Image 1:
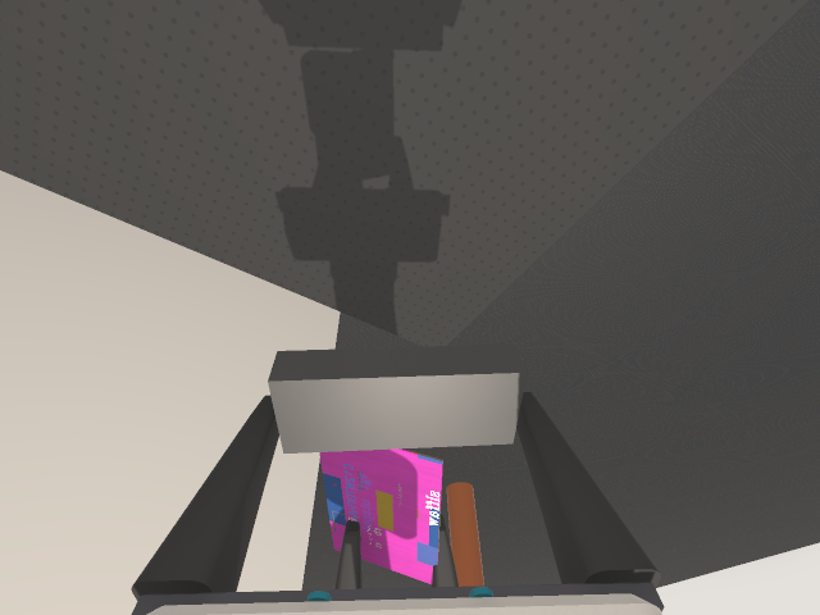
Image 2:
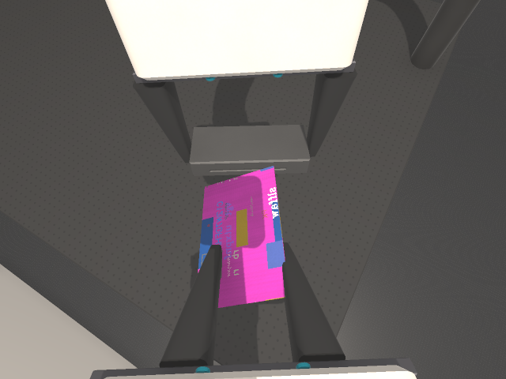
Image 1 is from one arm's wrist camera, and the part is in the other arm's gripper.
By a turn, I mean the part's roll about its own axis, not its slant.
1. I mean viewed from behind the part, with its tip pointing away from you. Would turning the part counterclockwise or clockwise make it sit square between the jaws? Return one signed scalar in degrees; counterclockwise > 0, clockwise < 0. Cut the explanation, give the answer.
-23
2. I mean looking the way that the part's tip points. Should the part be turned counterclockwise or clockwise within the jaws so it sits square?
clockwise
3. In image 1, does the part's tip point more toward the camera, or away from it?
toward
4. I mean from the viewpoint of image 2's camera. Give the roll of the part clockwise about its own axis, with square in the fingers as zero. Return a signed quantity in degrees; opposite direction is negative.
-23
